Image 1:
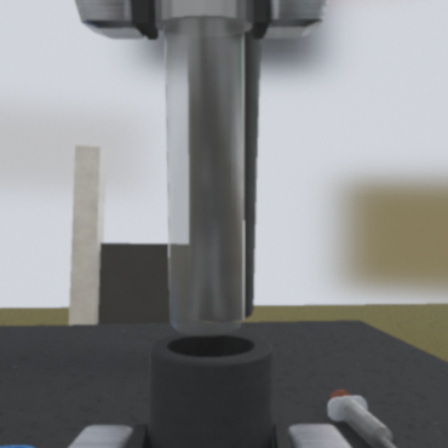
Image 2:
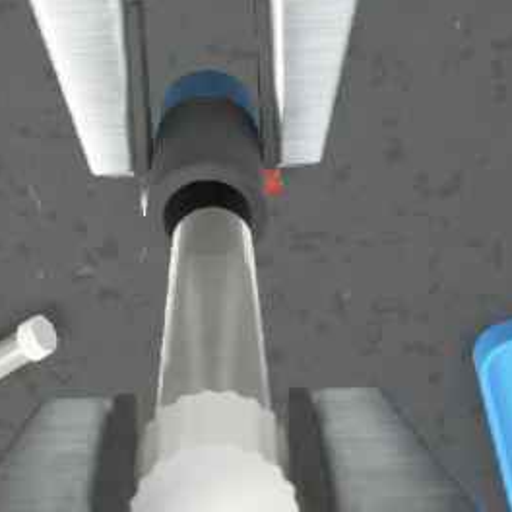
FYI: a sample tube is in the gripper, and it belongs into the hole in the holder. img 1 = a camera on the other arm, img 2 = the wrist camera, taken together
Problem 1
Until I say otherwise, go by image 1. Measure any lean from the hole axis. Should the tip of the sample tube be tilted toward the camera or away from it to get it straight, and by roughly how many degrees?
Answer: Toward the camera, 8°

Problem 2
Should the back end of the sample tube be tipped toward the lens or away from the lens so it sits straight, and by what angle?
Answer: Away from the lens, 8°

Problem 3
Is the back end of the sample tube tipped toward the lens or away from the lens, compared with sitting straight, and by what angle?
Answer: Toward the lens, 8°

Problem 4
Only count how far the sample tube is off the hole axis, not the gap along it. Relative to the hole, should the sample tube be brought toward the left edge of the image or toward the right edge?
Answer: It should be brought toward the right edge.

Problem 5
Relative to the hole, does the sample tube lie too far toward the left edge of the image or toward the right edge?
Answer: It lies too far toward the left edge.

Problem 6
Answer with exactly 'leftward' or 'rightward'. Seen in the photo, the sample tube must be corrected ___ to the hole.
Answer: rightward

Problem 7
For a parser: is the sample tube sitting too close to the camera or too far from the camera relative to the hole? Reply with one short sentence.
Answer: It is too far from the camera.

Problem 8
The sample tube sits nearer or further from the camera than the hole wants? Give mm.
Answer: Further, 2.3 mm.

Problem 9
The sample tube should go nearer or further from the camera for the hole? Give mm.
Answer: Nearer, 2.3 mm.
